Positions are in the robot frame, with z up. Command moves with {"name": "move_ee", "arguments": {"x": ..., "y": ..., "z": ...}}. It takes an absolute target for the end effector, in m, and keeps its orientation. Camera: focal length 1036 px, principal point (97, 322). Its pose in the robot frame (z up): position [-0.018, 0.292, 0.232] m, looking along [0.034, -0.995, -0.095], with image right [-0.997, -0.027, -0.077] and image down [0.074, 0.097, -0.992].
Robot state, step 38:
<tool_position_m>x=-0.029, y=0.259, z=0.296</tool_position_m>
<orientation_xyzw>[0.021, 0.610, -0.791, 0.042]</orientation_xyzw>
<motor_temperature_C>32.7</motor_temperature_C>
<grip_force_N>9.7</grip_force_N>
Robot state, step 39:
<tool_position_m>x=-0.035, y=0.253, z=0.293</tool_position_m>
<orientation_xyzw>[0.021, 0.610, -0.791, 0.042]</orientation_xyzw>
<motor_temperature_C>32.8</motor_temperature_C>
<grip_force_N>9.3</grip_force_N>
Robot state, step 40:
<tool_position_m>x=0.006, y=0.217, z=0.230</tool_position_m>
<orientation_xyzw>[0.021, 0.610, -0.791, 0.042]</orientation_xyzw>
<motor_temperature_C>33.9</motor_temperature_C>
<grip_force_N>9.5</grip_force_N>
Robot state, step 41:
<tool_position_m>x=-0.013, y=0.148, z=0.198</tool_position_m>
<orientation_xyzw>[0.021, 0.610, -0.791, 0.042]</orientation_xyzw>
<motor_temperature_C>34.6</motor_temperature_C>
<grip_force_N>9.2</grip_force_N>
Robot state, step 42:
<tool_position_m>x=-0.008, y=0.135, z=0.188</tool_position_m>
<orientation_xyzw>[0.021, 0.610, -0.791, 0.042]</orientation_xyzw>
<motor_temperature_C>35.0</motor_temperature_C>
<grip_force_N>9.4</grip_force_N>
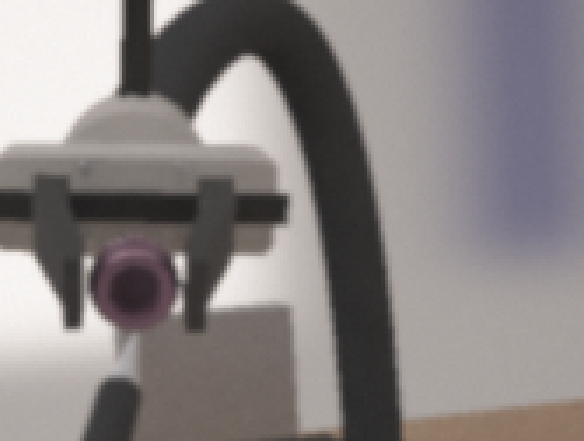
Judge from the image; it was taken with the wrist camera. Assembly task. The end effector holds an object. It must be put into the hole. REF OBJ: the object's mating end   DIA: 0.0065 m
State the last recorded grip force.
9.4 N
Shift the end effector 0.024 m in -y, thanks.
{"name": "move_ee", "arguments": {"x": -0.008, "y": 0.111, "z": 0.188}}
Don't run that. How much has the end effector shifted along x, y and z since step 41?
x=0.005, y=-0.013, z=-0.010
